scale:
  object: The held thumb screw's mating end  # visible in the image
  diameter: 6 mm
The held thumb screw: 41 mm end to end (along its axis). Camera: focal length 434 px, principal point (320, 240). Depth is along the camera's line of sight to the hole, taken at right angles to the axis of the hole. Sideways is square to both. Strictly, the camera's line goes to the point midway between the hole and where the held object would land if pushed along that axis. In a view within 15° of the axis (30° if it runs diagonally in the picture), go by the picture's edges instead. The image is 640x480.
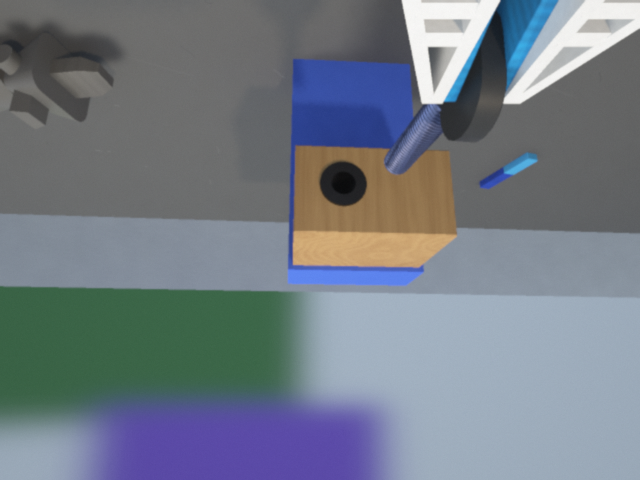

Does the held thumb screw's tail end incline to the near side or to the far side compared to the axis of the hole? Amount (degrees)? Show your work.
Leading end at (396, 162)
30 mm back along its center line: (456, 92)
If it were straight, that would be at (440, 74)
The difference has a component of 10.4 px to the near side
At about 5.27 px/mm, that's 10.4 / 5.27 = 2.0 mm
Its tail end leans asin(2.0 / 30) = 4° that way, so its leading end points to the far side
So: 4° to the near side

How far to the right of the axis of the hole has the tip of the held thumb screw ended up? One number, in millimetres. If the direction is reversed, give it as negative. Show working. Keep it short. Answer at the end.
Leading end at (396, 162), hole at (343, 182)
Gap along the axis ≈ 23.7 mm
Pushed straight in, it lands at (376, 202)
Its miss has a component of 37.6 px right
Scale that way ≈ 3.62 px/mm
Offset = 37.6 / 3.62 = 10.4 mm
So: +10.4

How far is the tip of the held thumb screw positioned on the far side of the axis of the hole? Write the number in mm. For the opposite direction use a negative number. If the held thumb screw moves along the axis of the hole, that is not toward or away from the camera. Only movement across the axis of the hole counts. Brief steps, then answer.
Leading end at (396, 162), hole at (343, 182)
Gap along the axis ≈ 23.7 mm
Pushed straight in, it lands at (376, 202)
Its miss has a component of 6.7 px to the near side
Scale that way ≈ 3.31 px/mm
Offset = 6.7 / 3.31 = 2.0 mm
So: -2.0
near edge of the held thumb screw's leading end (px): (392, 173)
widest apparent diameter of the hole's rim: 25 px
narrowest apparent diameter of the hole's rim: 22 px
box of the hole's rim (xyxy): [331, 171, 355, 194]
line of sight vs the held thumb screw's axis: 28°
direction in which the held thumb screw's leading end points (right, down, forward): [-0.14, 0.19, 0.97]
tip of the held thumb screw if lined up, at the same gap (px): (355, 139)
